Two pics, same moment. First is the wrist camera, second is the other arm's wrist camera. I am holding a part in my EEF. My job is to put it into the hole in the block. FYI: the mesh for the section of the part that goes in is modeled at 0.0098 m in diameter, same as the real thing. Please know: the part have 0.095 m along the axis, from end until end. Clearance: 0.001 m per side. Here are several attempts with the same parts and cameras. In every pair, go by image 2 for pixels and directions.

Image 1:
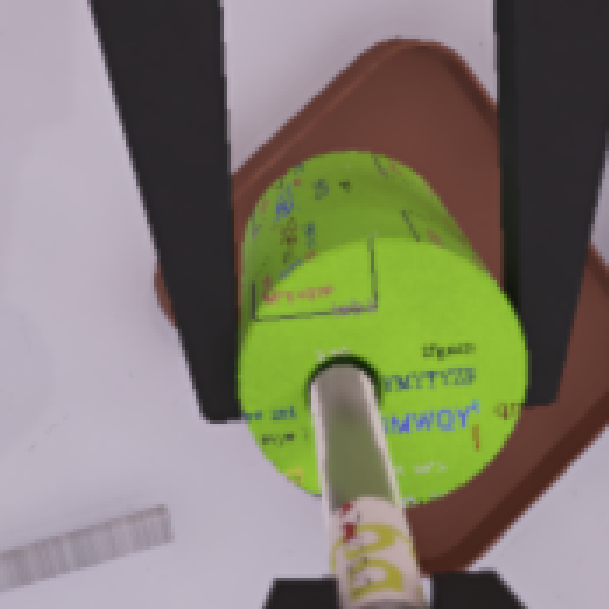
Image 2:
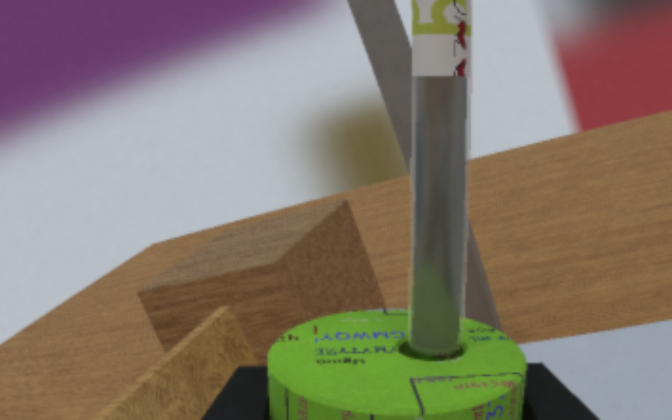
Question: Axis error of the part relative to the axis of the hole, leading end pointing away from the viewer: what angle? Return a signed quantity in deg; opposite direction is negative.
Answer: 0
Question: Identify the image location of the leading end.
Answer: (434, 345)
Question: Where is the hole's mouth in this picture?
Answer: (431, 346)
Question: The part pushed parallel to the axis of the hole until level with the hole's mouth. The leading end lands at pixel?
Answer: (434, 346)
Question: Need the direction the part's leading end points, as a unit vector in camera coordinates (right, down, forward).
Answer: [0.01, 0.97, 0.24]
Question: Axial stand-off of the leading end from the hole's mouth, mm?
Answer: 0 mm

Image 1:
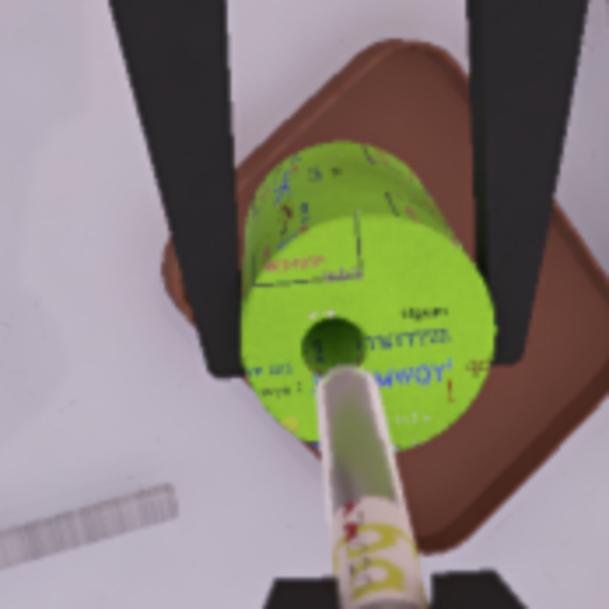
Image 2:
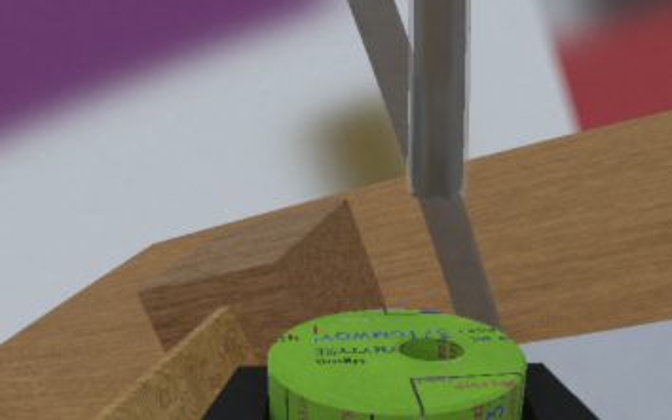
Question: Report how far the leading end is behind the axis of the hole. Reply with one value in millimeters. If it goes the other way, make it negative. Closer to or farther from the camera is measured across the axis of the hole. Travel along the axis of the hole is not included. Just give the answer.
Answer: -3
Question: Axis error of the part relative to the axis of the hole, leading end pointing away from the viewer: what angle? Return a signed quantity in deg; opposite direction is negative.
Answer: 0
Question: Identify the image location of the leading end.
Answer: (436, 195)
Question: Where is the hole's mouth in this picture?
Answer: (431, 346)
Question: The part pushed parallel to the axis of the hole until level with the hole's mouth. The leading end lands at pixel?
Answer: (431, 352)
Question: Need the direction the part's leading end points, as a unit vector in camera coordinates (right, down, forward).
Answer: [0.00, 0.97, 0.24]
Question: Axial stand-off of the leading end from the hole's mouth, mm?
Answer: 28 mm

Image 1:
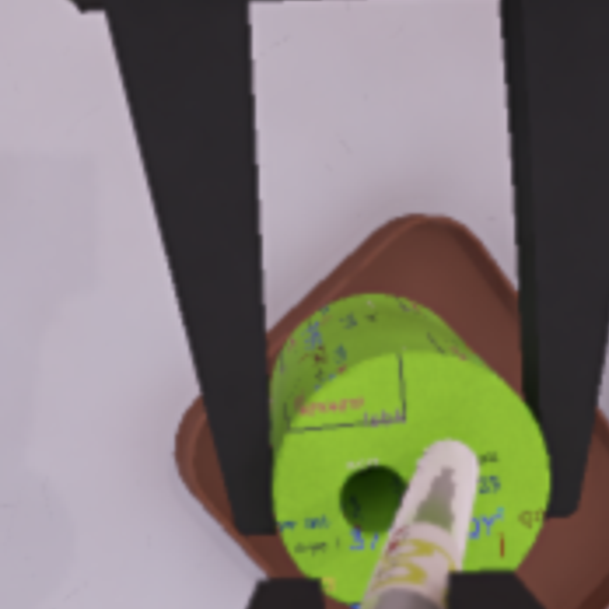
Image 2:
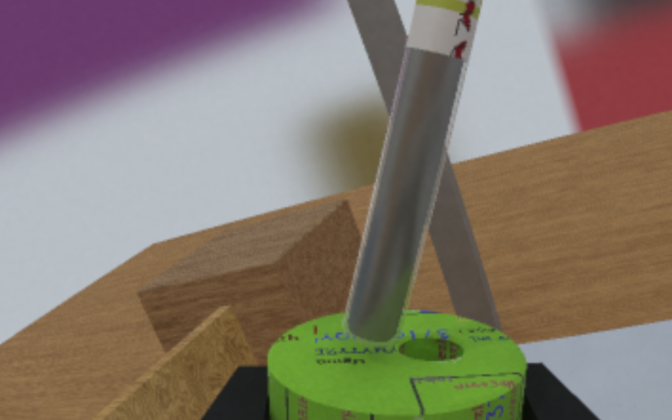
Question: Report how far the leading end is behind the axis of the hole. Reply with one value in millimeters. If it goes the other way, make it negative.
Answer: -7
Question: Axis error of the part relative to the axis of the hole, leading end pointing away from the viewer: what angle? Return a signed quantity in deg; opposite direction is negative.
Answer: 0
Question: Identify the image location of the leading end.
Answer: (369, 336)
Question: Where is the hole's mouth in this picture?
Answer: (431, 346)
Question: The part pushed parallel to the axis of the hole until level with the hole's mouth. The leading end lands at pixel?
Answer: (369, 361)
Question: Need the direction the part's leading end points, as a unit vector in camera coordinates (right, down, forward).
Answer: [-0.21, 0.94, 0.26]
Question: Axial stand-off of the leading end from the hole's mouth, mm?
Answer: 4 mm

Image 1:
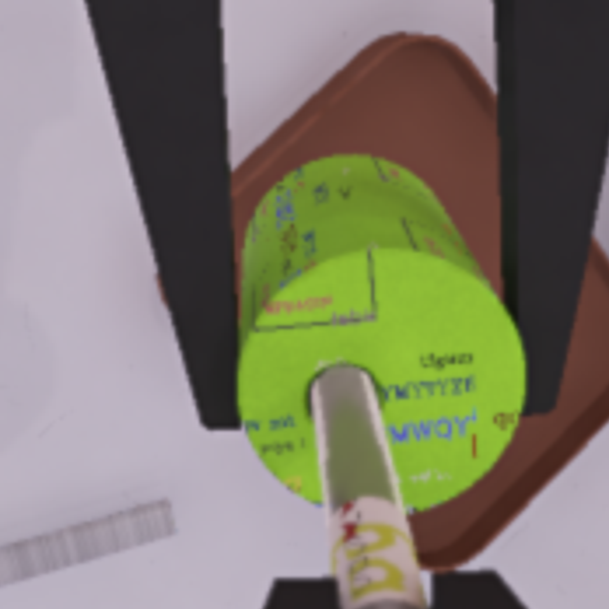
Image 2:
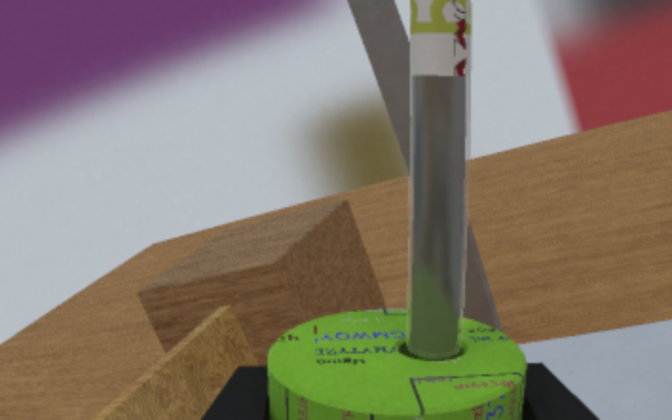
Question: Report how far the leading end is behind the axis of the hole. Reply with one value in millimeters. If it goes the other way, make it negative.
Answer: -2
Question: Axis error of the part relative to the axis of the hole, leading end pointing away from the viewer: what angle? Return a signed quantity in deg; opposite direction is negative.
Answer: +1
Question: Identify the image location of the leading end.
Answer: (433, 348)
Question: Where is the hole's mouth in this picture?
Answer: (431, 346)
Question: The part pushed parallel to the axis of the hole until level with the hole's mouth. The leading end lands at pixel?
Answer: (433, 349)
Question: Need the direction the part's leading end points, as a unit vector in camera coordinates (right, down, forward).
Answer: [0.01, 0.97, 0.25]
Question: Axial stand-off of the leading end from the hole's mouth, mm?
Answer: 0 mm

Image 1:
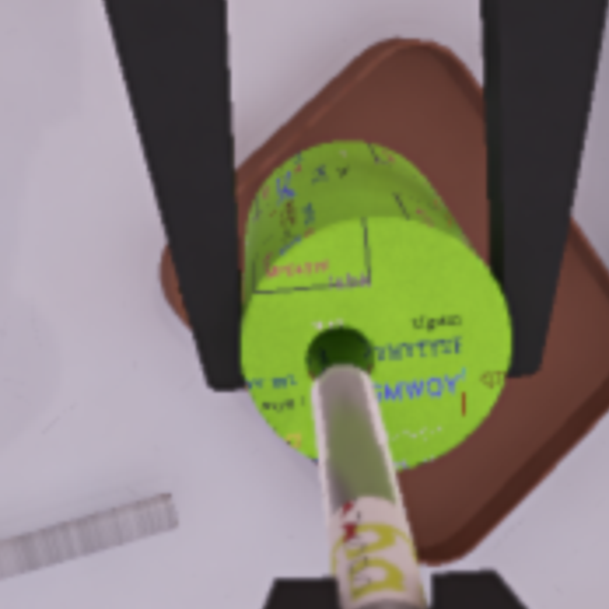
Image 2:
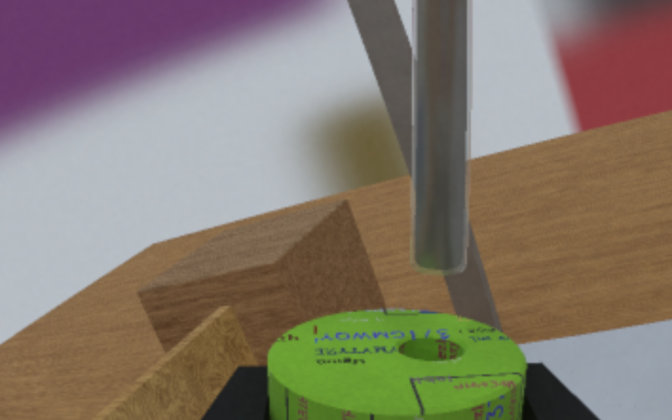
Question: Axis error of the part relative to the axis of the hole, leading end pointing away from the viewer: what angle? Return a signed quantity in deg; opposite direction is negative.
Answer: 0
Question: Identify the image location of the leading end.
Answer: (438, 268)
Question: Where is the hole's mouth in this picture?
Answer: (431, 346)
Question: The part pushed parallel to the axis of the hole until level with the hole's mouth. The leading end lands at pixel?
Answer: (434, 346)
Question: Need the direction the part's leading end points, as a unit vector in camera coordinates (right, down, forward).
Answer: [0.01, 0.97, 0.24]
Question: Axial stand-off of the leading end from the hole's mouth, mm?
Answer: 15 mm
